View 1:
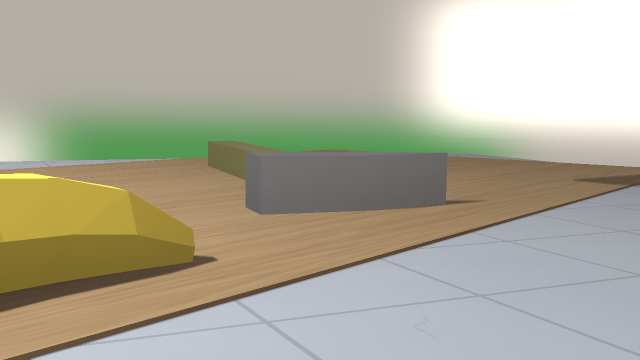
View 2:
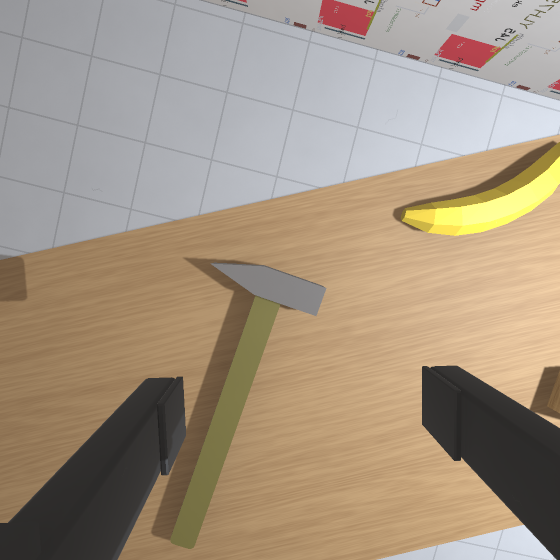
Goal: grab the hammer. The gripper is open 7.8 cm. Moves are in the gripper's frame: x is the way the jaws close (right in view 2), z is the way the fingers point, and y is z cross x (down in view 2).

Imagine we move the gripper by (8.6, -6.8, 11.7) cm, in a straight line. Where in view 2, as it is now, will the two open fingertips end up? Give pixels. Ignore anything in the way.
(357, 217) and (478, 214)

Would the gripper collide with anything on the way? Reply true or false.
false

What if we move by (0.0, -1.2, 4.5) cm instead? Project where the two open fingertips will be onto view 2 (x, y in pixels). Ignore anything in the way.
(206, 337) and (380, 330)

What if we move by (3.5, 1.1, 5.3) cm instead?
(286, 378) and (448, 371)
